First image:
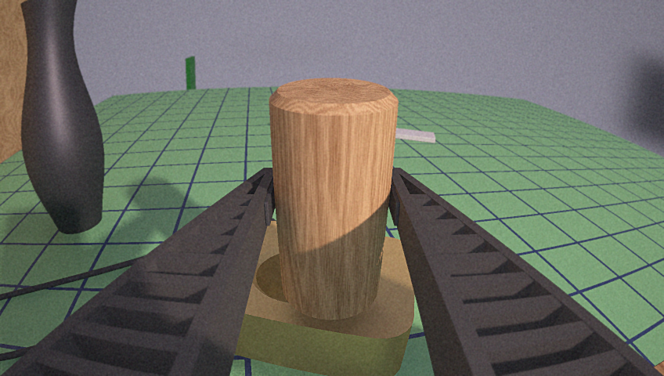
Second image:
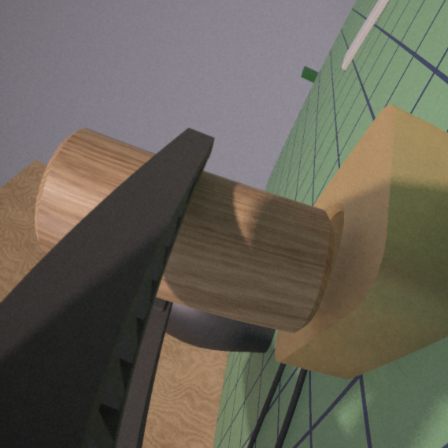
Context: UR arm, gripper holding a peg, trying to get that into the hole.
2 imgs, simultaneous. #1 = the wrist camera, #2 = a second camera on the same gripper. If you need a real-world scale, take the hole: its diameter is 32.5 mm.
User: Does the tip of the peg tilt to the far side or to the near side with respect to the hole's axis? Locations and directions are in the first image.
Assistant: far side
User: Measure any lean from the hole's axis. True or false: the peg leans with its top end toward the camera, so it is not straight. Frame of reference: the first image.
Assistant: True
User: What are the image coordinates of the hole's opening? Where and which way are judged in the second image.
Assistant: (317, 259)
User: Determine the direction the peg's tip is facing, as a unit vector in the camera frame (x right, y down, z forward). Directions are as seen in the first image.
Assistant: [-0.01, 0.88, 0.48]
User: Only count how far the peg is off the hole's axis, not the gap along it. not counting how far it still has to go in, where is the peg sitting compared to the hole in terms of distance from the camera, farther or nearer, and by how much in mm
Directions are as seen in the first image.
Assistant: nearer, 15.3 mm
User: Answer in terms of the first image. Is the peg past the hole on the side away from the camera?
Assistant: No
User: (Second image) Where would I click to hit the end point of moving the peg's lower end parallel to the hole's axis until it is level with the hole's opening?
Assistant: (330, 278)
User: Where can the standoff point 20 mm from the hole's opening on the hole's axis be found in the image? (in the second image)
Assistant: (253, 235)
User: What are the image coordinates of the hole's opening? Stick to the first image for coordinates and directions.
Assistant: (299, 270)
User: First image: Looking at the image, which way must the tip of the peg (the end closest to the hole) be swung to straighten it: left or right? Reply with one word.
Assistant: left
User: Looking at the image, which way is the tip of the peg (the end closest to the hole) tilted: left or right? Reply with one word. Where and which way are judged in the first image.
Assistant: right
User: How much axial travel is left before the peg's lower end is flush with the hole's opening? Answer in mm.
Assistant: 4.8 mm
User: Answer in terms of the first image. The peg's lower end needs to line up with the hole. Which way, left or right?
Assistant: left
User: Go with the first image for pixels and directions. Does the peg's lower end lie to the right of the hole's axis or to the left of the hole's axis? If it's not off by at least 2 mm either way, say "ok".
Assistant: right
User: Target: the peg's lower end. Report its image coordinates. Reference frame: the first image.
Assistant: (330, 287)
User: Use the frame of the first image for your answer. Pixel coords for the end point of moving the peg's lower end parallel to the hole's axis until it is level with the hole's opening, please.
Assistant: (329, 298)
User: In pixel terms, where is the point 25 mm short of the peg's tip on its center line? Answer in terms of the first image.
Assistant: (331, 226)
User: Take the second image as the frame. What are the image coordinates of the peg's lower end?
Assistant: (312, 272)
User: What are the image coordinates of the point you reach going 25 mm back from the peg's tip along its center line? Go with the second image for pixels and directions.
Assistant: (213, 244)
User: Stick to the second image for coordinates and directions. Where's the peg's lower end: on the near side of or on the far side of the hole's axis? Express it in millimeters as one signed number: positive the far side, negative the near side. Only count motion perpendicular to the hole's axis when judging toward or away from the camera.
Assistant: -18.5
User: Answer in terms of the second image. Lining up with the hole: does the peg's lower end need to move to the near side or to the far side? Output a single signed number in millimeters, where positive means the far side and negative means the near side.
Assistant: 18.5
